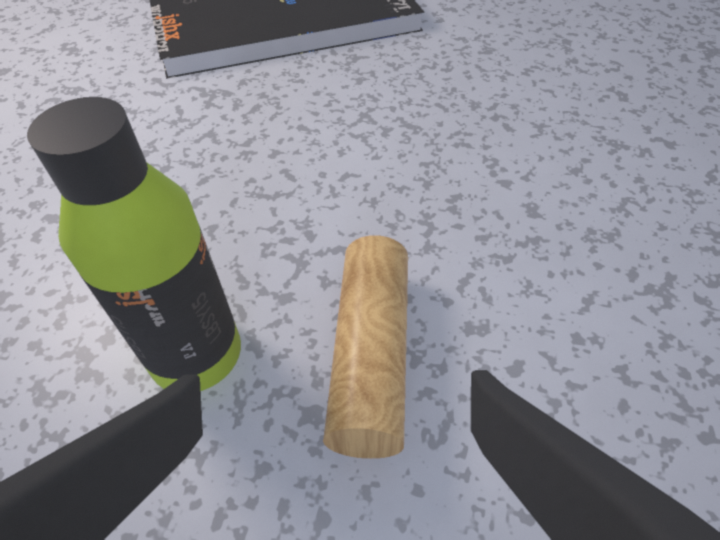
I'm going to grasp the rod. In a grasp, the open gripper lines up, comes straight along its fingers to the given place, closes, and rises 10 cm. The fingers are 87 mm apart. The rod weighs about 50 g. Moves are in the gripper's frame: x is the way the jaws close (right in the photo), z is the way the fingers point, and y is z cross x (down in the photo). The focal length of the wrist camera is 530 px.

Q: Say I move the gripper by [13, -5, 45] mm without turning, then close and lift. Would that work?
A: No.
